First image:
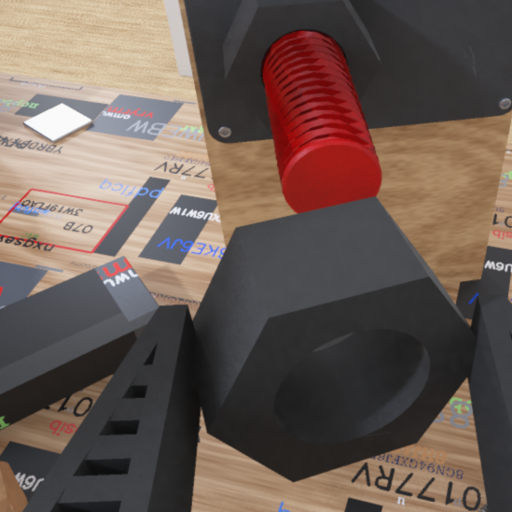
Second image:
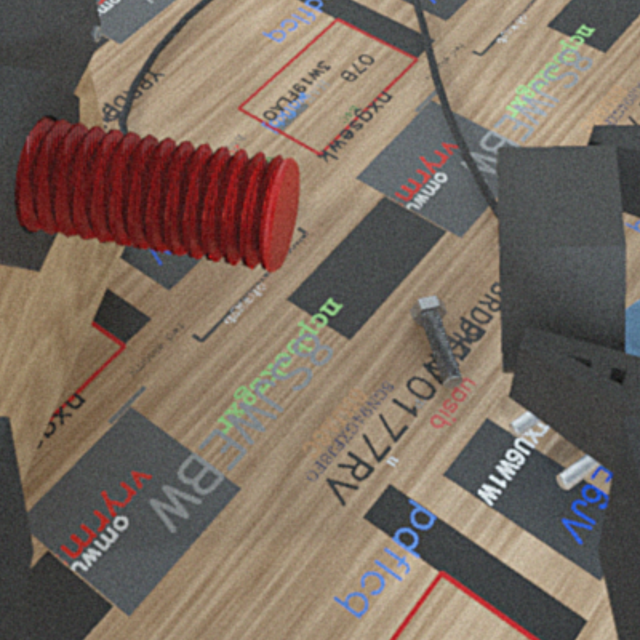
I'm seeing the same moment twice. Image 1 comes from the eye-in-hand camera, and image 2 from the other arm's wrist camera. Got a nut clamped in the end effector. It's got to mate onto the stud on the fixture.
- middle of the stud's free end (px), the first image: (333, 185)
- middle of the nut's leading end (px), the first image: (314, 301)
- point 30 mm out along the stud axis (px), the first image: (356, 278)
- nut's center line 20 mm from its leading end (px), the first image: (353, 388)
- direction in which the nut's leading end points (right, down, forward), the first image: [-0.33, -0.62, 0.71]
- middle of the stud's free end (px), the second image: (286, 215)
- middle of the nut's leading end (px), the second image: (499, 263)
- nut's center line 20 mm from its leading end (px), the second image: (612, 262)
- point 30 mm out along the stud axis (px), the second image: (435, 240)
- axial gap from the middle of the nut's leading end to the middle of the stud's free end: 43.2 mm
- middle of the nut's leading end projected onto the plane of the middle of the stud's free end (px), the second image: (270, 224)
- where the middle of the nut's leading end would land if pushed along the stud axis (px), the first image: (287, 155)
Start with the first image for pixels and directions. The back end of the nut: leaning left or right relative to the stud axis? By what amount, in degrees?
right, 9.9°
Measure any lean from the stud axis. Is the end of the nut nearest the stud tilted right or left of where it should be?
left
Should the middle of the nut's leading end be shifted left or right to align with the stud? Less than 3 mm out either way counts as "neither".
right
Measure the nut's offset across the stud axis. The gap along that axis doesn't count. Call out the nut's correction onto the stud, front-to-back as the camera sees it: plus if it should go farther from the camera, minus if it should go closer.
+10.4 mm
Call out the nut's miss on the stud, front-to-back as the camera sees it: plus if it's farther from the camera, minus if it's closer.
-10.4 mm
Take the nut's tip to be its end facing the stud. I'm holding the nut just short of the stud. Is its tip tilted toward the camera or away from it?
Away from the camera.
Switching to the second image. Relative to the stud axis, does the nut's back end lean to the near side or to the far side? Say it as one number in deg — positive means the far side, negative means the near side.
2.5
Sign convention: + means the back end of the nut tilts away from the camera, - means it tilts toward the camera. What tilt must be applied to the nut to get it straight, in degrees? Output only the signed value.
-2.5
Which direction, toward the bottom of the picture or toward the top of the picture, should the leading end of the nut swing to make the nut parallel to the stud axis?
up
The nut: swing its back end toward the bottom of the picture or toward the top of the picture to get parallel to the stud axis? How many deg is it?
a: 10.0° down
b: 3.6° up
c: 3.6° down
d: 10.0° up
a
